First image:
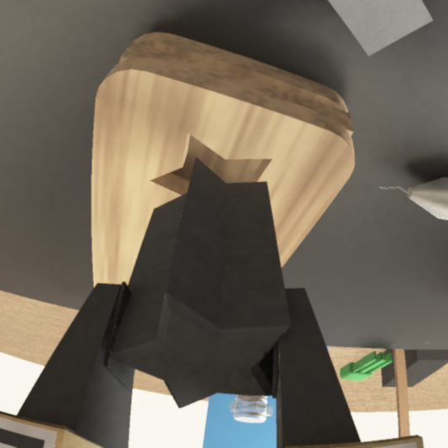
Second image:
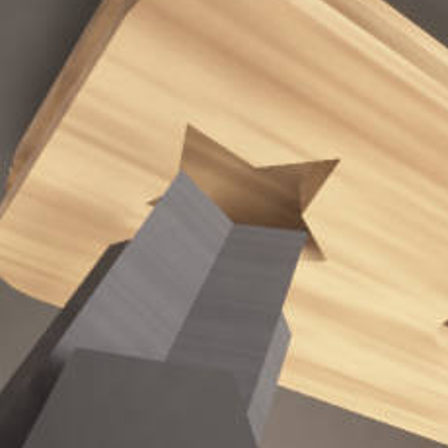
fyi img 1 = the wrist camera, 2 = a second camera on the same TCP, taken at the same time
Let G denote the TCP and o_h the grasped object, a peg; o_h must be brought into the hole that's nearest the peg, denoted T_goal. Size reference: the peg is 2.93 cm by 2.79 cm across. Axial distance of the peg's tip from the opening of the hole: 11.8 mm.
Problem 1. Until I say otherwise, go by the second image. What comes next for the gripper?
Tilt the peg's back end 16.6 degrees to the right and 12.9 degrees away from the viewer, pivoting on its tip. Twist it 3.0 degrees anticlockwise, as seen from its back end. Shift the peg 2.9 mm to the right and 3.0 mm away from the viewer. Then guide it straight in.
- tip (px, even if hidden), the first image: x=214, y=209
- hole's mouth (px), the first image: x=214, y=185
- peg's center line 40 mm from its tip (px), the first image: x=205, y=326
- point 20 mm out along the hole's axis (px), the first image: x=202, y=243
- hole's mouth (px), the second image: x=233, y=217
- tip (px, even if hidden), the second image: x=214, y=262
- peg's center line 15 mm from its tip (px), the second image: x=179, y=332
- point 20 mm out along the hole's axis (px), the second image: x=236, y=322
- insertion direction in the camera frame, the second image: [-0.02, -0.76, 0.65]
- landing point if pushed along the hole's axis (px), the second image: x=214, y=203
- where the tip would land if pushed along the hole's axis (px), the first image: x=221, y=176

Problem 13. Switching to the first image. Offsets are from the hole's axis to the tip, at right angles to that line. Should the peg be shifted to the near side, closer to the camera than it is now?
No

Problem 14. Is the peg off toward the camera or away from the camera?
toward the camera

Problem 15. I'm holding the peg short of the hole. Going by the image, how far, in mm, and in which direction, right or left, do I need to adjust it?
1.2 mm, left
